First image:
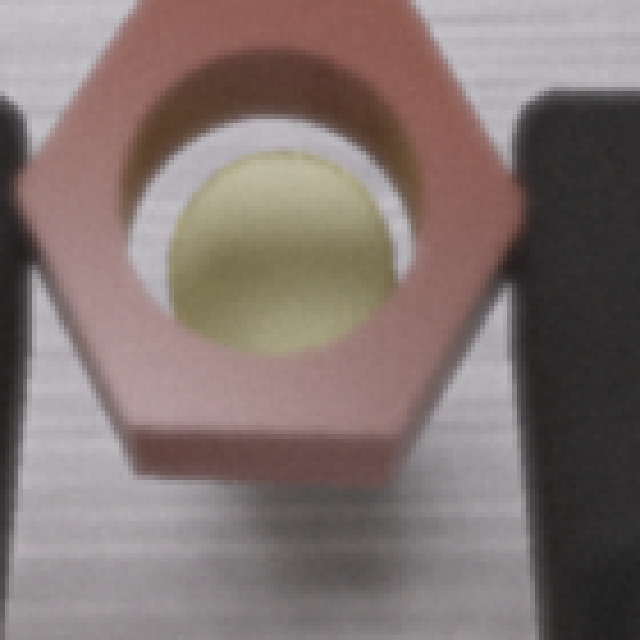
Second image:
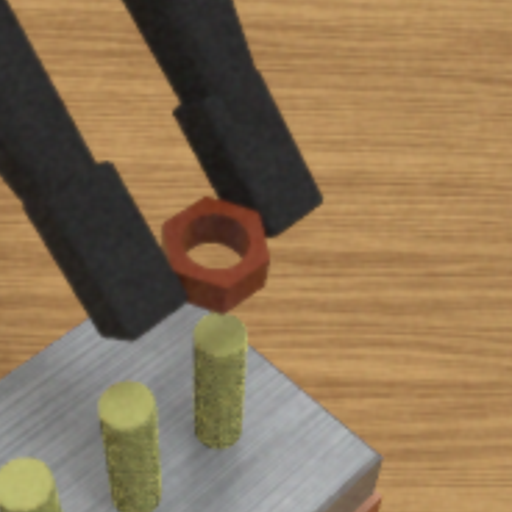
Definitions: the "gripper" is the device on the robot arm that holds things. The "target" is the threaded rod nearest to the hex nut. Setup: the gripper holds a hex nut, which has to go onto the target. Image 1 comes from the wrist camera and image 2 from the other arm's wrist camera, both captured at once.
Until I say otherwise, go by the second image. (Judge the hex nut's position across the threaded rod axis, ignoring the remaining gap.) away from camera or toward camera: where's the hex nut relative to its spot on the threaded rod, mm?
away from camera, 1.3 mm
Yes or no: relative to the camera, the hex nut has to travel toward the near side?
Yes
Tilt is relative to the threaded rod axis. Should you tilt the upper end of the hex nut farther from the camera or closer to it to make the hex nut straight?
farther
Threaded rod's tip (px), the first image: (280, 267)
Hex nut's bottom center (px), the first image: (270, 262)
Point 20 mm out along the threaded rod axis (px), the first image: (264, 157)
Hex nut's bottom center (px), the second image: (212, 270)
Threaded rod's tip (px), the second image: (220, 332)
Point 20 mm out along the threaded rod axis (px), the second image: (222, 241)
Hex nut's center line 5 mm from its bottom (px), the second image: (215, 248)
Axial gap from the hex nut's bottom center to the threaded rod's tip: 12.6 mm
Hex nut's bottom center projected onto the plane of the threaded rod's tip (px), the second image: (212, 325)
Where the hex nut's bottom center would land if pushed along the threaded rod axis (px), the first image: (280, 322)
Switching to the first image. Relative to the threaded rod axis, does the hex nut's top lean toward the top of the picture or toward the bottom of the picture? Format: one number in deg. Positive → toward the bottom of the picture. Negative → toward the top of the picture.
-6.4
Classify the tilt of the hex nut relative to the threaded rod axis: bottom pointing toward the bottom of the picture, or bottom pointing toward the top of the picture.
Down
